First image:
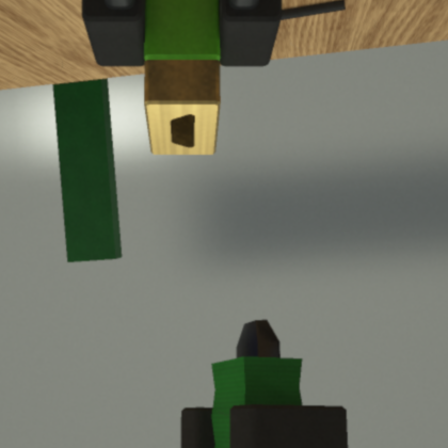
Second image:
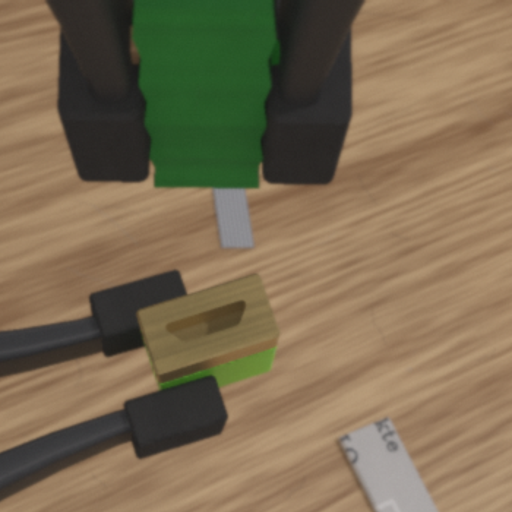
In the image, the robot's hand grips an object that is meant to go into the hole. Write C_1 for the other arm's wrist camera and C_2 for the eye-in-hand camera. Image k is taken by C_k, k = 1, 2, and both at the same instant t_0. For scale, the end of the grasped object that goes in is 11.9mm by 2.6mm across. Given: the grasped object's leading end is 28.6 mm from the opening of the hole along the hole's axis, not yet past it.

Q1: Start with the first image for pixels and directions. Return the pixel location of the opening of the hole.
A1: (182, 131)
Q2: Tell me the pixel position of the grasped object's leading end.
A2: (254, 322)
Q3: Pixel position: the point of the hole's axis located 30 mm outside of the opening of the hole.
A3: (182, 328)
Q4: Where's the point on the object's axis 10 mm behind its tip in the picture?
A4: (255, 391)
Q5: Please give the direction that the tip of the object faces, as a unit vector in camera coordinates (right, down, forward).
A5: [0.00, -0.97, 0.23]
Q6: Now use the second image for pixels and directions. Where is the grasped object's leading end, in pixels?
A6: (207, 173)
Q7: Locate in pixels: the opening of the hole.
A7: (208, 322)
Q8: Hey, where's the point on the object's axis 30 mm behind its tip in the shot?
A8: (205, 39)
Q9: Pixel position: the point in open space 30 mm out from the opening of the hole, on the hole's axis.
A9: (206, 254)
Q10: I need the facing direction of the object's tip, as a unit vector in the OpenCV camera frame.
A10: [-0.02, 0.15, 0.99]
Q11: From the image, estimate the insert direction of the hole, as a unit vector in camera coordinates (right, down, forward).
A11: [-0.02, 0.15, 0.99]
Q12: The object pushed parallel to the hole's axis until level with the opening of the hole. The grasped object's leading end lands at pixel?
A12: (208, 252)
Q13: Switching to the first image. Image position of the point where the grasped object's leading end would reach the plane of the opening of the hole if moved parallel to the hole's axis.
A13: (250, 140)
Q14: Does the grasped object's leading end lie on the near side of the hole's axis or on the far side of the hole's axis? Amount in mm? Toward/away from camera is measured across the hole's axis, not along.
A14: Far side, 4 mm
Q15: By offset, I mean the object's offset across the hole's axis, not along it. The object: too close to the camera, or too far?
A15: Too far
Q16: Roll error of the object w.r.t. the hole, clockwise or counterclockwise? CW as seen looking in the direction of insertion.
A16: Clockwise
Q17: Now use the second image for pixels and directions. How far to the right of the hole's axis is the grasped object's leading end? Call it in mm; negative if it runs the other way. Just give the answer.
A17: 0
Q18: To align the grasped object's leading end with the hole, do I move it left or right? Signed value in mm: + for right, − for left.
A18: 0
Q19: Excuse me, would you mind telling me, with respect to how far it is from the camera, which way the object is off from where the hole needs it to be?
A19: Too far from the camera
